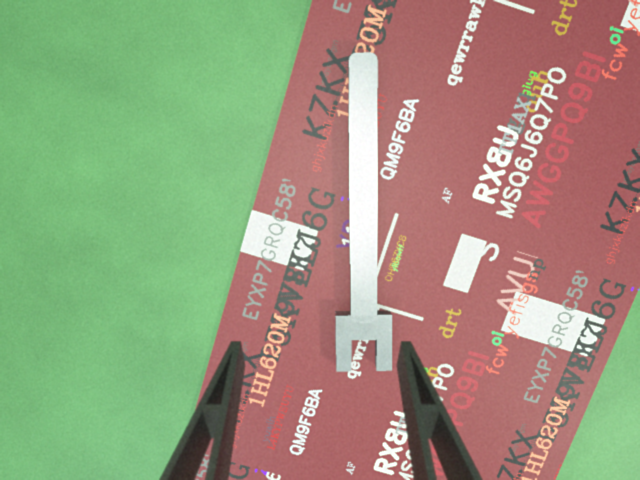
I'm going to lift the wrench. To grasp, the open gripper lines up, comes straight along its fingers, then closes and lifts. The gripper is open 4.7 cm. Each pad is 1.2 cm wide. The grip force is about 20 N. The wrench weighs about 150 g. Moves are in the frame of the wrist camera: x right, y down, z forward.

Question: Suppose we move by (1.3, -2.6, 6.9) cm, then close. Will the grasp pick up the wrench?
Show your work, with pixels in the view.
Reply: Open fingertips: (298, 257) and (399, 257)
Their height above the table: 2.5 cm
Way in: clear.
Between the pads: nothing. They close 1.7 cm short of it.
Answer: No.
